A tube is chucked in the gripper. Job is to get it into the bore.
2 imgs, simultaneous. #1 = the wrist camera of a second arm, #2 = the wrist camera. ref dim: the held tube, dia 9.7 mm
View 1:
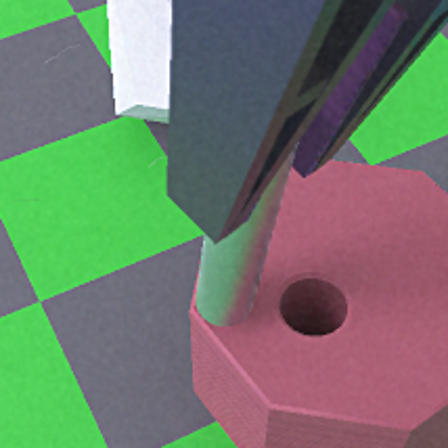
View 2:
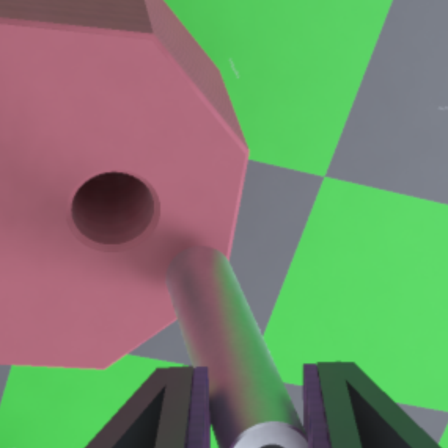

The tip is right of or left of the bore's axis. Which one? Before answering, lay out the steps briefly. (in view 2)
Tip at [199, 276], bore at [113, 211]
Gap along the axis ≈ 2.9 mm
Pushed straight in, it lands at [196, 266]
Its miss has a component of 70.8 px right
Scale that way ≈ 7.01 px/mm
Offset = 70.8 / 7.01 = 10.1 mm
Answer: Right
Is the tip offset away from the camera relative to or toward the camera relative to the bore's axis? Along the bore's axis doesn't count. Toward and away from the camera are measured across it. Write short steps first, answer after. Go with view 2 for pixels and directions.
View 2: tip at [199, 276], bore at [113, 211]
View 1: tip at [224, 300], bore at [313, 304]
Let g be the gap along the axis, d the offset away from view 2's camera, and s the offset to the right in view 2
s ≈ 10.1 mm
In view 2 it looks 11.1 mm out along the axis: 0.48 g + 0.88 d - 0.05 s = 11.1
In view 1 it looks -14.8 mm across the axis (right is positive): -0.91 d - 0.42 s = -14.8
Solving: g = 2.9 mm, d = 11.6 mm
Answer: Away
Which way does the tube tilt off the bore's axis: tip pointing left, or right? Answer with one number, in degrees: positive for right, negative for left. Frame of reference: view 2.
-3
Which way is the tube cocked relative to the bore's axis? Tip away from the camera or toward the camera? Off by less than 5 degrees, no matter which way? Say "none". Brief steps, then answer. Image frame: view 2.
If it were straight, the tube would be seen about 32° from end-on
It's seen about 24° from end-on
Its tail end leans 32 - 24 = 8° toward the camera, so its tip points away from the camera
Answer: Away
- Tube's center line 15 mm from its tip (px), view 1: [233, 258]
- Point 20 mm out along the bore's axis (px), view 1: [326, 234]
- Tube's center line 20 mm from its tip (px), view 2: [221, 336]
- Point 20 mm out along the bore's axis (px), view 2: [124, 285]
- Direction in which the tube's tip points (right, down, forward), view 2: [-0.19, -0.34, 0.92]
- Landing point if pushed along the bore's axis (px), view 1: [224, 309]
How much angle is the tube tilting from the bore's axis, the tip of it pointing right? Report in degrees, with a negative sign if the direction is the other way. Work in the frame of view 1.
-5
